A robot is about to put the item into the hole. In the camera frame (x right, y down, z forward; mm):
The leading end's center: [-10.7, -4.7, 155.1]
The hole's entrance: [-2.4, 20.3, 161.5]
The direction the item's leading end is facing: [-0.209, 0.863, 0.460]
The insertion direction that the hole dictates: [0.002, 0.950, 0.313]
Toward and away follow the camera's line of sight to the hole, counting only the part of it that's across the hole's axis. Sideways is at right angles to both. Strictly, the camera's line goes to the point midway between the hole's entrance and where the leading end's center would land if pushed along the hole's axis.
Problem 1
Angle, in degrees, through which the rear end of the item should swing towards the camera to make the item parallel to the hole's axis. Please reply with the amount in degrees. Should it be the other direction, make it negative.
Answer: -10.3
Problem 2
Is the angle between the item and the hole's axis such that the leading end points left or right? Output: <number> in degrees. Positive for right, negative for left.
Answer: -11.7
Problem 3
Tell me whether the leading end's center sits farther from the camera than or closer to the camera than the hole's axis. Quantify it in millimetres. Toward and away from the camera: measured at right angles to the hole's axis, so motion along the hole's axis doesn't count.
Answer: 2 mm farther
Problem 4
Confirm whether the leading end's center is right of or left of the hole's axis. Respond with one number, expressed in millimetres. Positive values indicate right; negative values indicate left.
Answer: -8
